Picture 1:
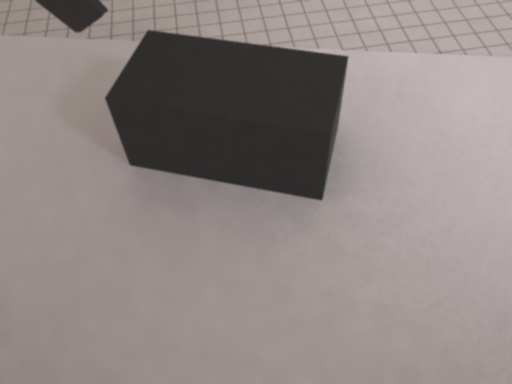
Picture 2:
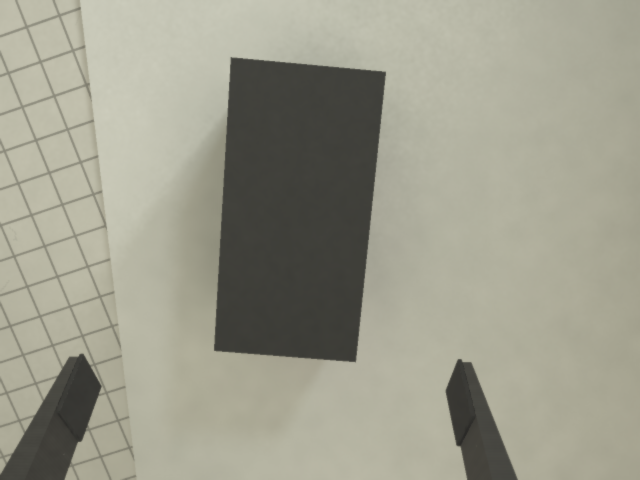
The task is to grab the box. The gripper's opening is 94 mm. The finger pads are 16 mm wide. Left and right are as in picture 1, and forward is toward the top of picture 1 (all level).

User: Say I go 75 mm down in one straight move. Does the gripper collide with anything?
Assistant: No.
